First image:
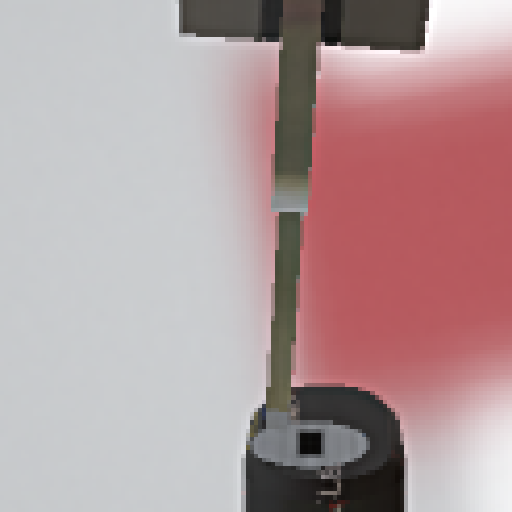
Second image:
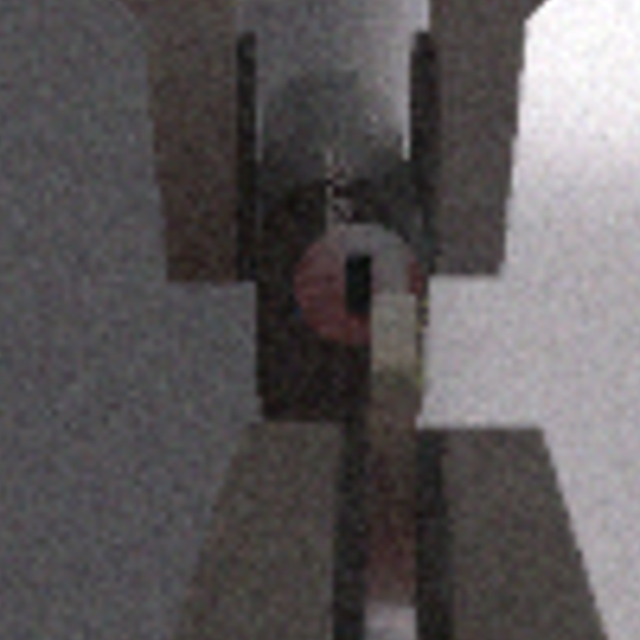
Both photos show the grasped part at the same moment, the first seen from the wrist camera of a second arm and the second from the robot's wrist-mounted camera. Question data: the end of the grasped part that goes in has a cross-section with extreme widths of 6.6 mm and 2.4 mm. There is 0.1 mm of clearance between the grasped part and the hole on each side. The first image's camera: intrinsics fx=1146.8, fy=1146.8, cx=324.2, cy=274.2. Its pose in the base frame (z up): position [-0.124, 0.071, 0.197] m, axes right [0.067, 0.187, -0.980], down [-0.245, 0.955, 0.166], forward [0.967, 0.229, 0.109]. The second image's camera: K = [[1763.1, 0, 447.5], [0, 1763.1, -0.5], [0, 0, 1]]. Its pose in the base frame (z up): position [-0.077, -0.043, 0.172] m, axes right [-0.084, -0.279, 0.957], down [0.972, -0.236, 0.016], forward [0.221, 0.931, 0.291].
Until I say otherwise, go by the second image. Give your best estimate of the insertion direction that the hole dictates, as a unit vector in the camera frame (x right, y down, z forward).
[-0.09, -0.23, 0.97]

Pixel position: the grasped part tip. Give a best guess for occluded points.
[394, 284]

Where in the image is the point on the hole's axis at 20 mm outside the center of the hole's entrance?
[368, 371]

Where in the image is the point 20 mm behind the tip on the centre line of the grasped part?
[393, 372]

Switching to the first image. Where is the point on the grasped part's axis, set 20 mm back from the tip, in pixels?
[289, 241]

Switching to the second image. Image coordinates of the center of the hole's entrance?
[358, 284]

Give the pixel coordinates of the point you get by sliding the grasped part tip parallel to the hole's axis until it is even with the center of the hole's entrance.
[392, 274]

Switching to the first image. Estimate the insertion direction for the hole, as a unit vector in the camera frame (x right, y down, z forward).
[0.00, 0.97, 0.25]

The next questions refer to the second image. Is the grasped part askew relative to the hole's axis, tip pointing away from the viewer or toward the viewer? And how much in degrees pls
1° away

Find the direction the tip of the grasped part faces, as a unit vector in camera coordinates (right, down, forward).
[-0.03, -0.23, 0.97]

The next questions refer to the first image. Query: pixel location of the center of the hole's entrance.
[309, 443]

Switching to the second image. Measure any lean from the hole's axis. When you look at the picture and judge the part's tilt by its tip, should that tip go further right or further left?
The tip should go further left.

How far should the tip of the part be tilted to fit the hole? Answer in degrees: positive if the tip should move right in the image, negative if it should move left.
-4°

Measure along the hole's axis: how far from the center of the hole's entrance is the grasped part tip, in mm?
2.4 mm

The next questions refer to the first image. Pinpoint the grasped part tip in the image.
[277, 426]

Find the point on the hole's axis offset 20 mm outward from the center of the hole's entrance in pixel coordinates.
[309, 261]

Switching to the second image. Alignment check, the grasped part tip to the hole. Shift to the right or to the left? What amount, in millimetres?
3.5 mm left

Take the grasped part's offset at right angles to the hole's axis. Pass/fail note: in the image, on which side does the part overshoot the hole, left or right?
Right

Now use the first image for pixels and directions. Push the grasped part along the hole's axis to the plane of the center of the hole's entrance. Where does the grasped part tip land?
[277, 447]

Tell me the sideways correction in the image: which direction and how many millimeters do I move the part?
Right, 3.4 mm
